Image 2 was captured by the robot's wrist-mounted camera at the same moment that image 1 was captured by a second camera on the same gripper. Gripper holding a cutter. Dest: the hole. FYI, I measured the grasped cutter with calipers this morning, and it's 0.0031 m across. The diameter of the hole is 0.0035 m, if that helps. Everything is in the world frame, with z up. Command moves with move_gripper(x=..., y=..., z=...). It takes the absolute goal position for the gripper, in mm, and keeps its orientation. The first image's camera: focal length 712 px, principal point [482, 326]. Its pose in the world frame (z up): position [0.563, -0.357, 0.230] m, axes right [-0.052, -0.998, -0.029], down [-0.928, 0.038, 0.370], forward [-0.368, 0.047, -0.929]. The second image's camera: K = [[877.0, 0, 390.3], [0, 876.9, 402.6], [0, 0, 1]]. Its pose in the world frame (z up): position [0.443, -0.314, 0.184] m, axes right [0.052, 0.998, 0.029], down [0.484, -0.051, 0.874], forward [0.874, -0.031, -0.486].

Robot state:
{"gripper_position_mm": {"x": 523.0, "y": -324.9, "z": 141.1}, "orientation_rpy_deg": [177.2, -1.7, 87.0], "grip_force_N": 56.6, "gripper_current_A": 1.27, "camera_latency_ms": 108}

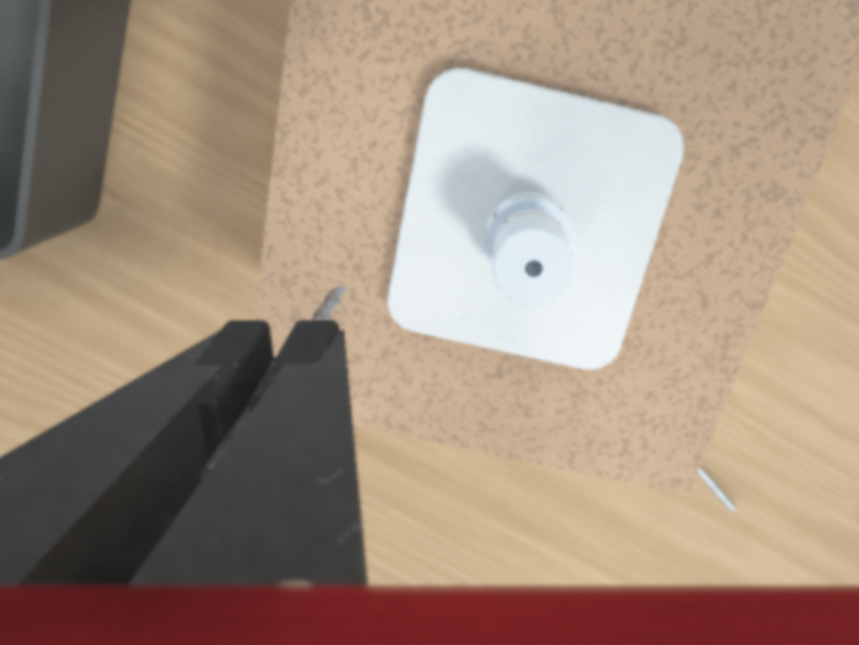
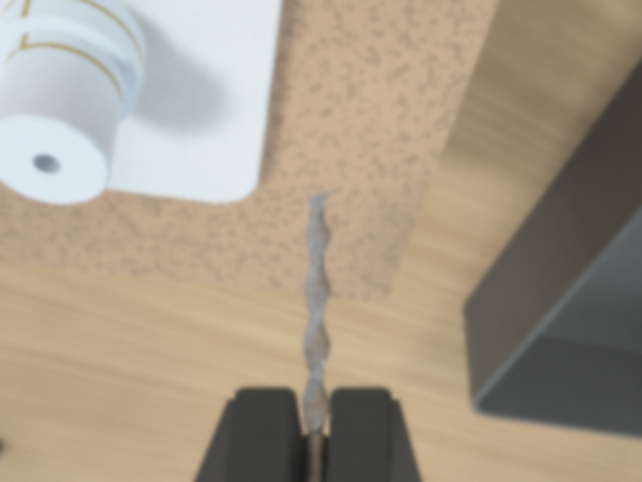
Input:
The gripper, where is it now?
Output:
{"x": 523.0, "y": -324.9, "z": 141.1}
